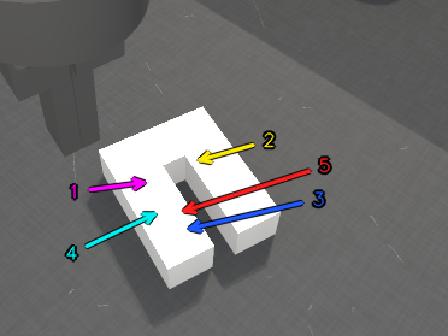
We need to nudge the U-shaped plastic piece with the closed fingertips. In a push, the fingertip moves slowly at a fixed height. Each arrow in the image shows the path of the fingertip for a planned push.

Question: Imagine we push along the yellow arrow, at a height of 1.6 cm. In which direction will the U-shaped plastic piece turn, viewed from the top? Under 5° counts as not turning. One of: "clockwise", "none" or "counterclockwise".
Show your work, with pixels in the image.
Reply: The push goes from (252, 145) to (200, 159).
In the image, it goes mostly left.
The center of mass is at (185, 189).
The push's line passes above the center of mass.
Pushing left, above the center of mass, turns it counterclockwise.
Answer: counterclockwise
